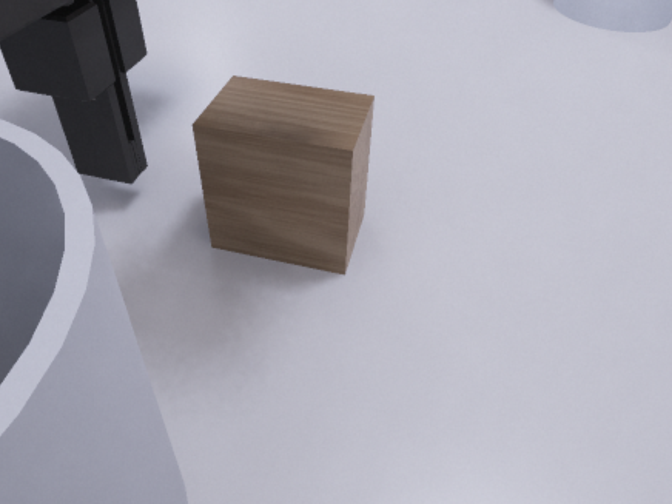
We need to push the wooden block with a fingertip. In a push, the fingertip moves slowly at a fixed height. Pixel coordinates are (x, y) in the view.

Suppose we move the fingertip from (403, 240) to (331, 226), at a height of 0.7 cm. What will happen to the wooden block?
It slides along with almost no turn.

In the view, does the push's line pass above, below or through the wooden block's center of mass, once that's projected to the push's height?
Through it

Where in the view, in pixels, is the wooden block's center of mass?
(289, 175)

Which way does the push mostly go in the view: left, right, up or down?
left
